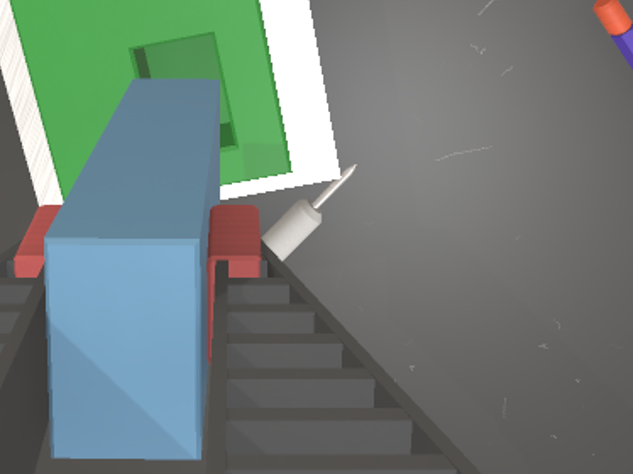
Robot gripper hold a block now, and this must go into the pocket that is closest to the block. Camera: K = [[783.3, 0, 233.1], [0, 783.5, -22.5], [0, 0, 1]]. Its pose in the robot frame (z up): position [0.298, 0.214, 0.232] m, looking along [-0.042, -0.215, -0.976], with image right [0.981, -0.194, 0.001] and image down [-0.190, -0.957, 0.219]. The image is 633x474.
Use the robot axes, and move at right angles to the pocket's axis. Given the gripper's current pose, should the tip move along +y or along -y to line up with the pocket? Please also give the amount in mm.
-y, 0.2 mm
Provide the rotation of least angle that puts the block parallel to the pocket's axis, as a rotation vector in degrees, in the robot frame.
[6, 0, 0]
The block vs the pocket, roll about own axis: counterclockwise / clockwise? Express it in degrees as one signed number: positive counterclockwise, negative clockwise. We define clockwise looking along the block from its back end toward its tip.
-11.2
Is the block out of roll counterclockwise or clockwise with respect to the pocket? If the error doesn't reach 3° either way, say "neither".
clockwise
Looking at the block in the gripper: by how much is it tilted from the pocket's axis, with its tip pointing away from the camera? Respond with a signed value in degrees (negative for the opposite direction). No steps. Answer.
5.2
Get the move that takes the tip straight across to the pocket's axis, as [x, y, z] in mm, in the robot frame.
[0.0, -0.2, 0.0]
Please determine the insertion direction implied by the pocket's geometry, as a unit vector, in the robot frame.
[0.00, 0.00, -1.00]
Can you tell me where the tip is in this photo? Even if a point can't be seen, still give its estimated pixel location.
(177, 142)
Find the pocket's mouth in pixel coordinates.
(184, 99)
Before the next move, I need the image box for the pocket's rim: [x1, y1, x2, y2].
[132, 35, 235, 160]
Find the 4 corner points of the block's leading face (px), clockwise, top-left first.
(136, 80), (217, 81), (217, 203), (137, 203)
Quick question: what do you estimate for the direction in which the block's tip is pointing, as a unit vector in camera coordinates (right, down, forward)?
[0.01, -0.13, 0.99]
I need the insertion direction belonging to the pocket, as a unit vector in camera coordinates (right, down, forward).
[0.00, -0.22, 0.98]
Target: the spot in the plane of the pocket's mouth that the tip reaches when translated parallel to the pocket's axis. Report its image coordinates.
(184, 98)
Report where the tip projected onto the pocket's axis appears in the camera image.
(177, 143)
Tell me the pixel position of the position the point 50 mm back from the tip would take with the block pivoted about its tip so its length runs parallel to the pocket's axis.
(154, 282)
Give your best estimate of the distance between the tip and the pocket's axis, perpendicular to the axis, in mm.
0.2 mm
